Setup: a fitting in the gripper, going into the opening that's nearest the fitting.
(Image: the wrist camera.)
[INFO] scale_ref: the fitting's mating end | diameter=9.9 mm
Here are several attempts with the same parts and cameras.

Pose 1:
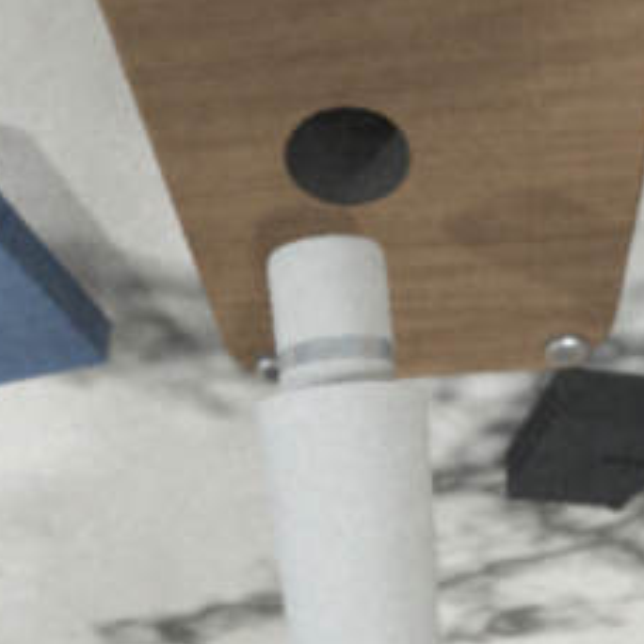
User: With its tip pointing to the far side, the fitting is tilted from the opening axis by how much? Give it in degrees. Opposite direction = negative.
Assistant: -23

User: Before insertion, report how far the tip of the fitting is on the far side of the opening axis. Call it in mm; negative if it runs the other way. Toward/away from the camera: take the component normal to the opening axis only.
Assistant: -0.1

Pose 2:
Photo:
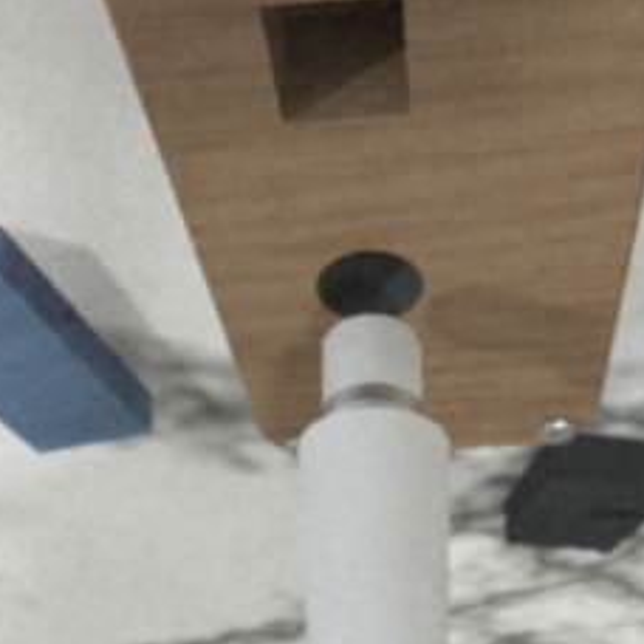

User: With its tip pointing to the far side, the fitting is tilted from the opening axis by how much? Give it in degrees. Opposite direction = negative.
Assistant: 0

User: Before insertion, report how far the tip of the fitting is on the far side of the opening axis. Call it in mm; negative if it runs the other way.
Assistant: 0.0
